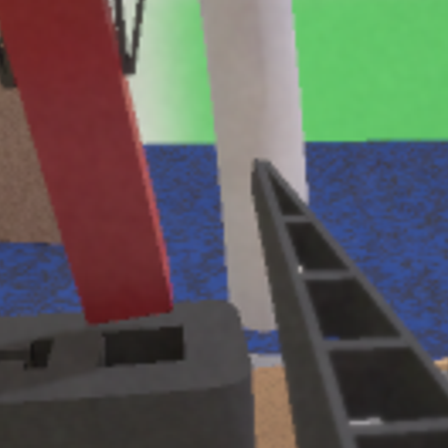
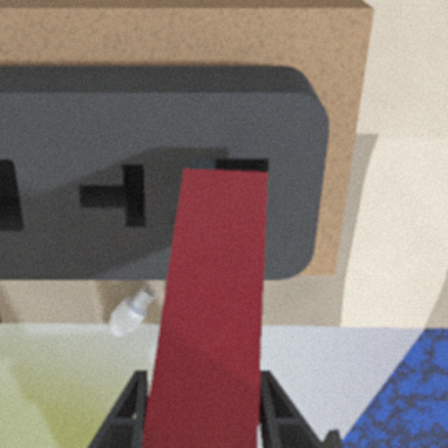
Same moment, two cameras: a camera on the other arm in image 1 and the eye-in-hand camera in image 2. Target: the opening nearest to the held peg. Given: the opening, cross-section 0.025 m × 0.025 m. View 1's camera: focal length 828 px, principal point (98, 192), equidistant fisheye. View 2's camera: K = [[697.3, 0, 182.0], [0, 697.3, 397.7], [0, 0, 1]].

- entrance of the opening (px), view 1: (141, 345)
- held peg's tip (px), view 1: (130, 294)
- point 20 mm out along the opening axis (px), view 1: (135, 283)
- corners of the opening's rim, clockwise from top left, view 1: (102, 332), (182, 325), (185, 360), (96, 367)
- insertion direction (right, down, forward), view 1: [0.11, 0.97, 0.23]
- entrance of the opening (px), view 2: (228, 196)
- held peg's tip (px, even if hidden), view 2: (224, 203)
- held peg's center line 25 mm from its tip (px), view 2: (219, 258)
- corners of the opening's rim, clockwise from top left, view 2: (190, 158), (269, 158), (263, 232), (189, 232)
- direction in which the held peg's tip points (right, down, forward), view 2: [0.09, -0.80, 0.59]
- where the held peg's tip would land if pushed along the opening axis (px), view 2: (222, 185)
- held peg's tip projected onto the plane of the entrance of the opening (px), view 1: (135, 340)
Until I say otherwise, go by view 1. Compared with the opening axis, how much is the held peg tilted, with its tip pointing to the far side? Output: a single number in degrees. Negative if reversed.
16
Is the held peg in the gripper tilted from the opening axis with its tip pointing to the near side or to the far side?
far side
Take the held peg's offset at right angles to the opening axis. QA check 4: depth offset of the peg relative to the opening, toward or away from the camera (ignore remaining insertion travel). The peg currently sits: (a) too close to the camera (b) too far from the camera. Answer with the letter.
b
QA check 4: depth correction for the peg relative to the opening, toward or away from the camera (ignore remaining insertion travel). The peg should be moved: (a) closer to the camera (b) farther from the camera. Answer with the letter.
a
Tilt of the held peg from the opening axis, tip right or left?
right
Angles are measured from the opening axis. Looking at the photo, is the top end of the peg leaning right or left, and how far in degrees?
Left, 6°
